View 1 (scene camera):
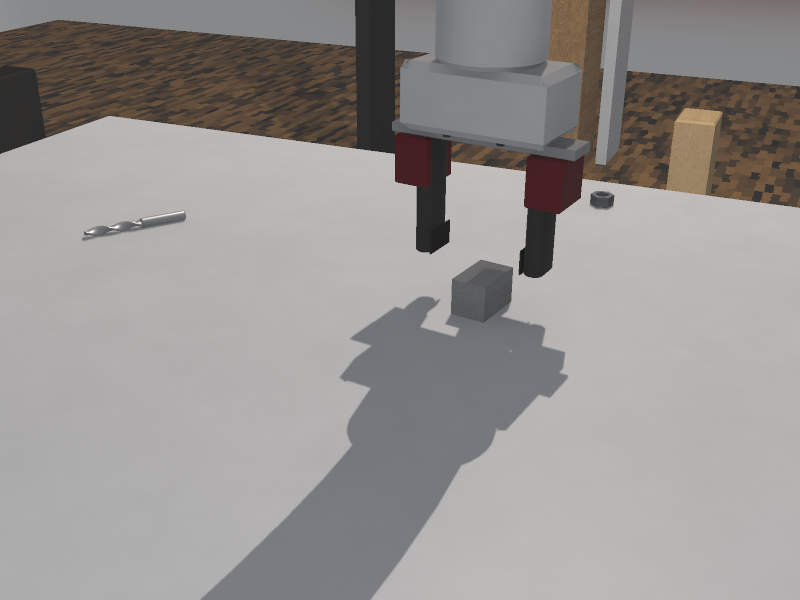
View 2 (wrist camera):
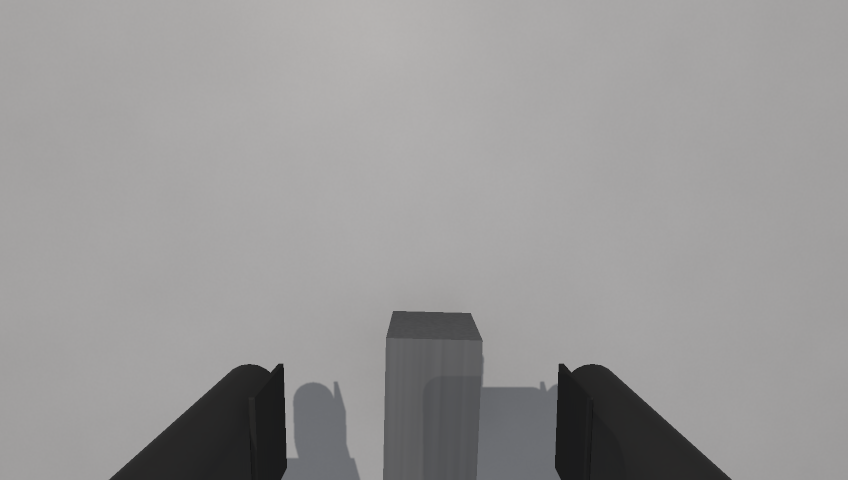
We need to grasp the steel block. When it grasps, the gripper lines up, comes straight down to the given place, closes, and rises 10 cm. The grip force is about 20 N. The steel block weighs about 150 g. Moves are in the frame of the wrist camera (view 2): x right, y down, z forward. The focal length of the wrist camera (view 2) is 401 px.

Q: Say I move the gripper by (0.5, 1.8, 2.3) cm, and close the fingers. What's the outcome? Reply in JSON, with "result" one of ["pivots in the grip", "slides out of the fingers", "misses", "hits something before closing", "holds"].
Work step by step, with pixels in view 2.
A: Open fingertips: (332, 446) and (547, 446)
Their height above the table: 1.1 cm
Way in: clear.
The fingers overlap it by 1.3 cm from their tips.
Width at the pads: 2.2 cm
Once gripped, the pads press on it head-on.
Weight: about 150 g
Center of mass: (430, 390), 1.3 cm horizontally from the middle of where it's gripped
The pads can hold that.
Answer: {"result": "holds"}
